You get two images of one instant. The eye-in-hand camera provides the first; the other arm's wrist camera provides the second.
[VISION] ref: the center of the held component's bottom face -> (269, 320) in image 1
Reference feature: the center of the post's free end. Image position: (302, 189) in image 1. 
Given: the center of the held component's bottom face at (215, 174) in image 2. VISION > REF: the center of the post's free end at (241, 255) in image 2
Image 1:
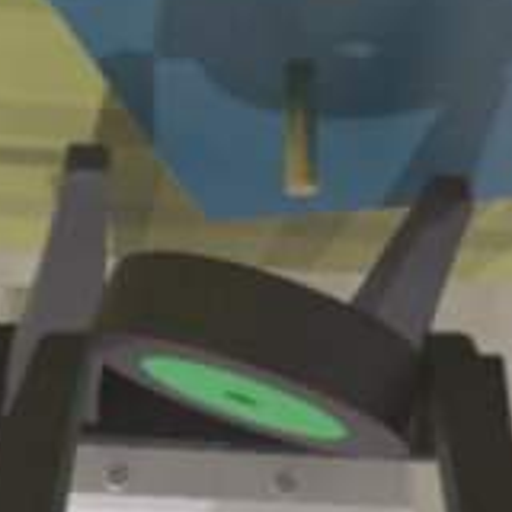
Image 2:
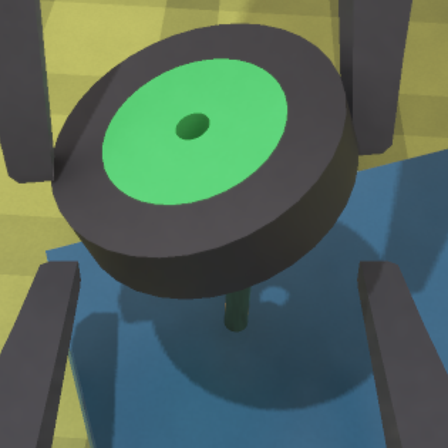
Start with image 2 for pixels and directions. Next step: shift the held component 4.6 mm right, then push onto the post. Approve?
Not yet. Swing the held component's tail end 18 deg right and 4 deg to the far side, pivoting on its leading end. Then make that move, and slide it straight on.
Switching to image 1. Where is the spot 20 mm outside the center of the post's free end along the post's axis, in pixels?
(305, 339)
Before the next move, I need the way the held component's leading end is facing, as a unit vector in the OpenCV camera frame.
[0.32, -0.87, 0.38]
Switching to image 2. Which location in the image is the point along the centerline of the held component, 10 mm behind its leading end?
(193, 127)
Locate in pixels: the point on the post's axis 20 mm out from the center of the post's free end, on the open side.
(248, 167)
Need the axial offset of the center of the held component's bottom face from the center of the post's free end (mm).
17.9
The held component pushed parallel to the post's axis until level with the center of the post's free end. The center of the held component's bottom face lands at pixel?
(212, 252)
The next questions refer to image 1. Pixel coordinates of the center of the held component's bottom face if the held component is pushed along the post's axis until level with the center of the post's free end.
(268, 186)
